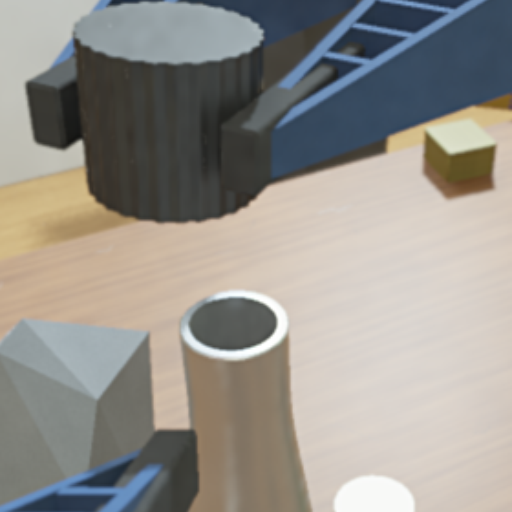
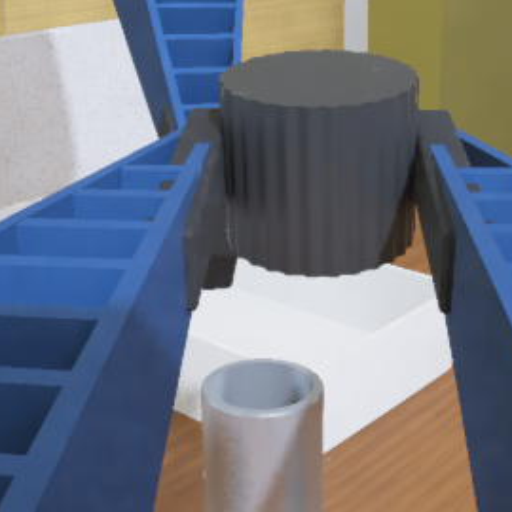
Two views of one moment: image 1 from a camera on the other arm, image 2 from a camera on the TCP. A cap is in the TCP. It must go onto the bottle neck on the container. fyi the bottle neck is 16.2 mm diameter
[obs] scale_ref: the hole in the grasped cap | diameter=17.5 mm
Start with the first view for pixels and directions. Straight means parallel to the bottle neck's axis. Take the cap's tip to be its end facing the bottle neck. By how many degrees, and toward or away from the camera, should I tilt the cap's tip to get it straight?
5 degrees, away from the camera.
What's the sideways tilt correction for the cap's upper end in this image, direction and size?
Left, 4°
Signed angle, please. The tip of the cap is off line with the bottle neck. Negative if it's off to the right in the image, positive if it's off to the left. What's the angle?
4°
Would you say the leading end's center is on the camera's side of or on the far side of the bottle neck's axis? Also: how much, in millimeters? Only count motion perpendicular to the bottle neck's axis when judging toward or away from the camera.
far side, 3.9 mm
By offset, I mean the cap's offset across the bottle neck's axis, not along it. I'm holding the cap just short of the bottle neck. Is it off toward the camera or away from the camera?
It's off away from the camera.
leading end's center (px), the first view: (174, 184)
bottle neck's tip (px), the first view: (233, 323)
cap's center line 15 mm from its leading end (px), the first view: (170, 72)
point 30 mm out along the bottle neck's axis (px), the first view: (219, 135)
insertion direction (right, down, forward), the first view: [-0.02, 0.72, 0.69]
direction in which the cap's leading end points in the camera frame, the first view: [-0.07, 0.78, 0.62]
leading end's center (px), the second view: (320, 233)
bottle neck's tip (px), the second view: (262, 384)
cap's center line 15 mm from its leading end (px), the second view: (319, 118)
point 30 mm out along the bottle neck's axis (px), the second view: (259, 164)
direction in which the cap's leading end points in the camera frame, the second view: [0.02, 0.95, 0.32]
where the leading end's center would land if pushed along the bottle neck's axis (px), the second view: (319, 385)
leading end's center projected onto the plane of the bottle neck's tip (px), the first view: (189, 310)
